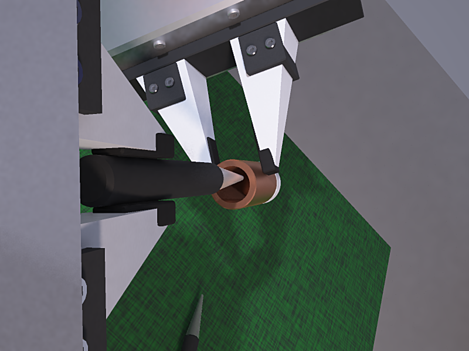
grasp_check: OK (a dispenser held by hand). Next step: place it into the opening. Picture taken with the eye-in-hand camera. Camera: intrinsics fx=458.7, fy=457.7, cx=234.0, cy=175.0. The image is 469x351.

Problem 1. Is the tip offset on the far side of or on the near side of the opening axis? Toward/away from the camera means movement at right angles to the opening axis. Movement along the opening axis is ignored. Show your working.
Tip at (241, 177), opening at (232, 184)
Gap along the axis ≈ 1.8 mm
Pushed straight in, it lands at (242, 177)
Its miss has a component of 11.1 px to the near side
Scale that way ≈ 2.5 px/mm
Offset = 11.1 / 2.5 = 4.4 mm
Answer: near side
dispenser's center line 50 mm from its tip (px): (184, 179)
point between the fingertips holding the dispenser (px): (161, 179)
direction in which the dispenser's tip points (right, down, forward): [0.32, 0.00, 0.95]
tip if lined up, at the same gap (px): (230, 184)
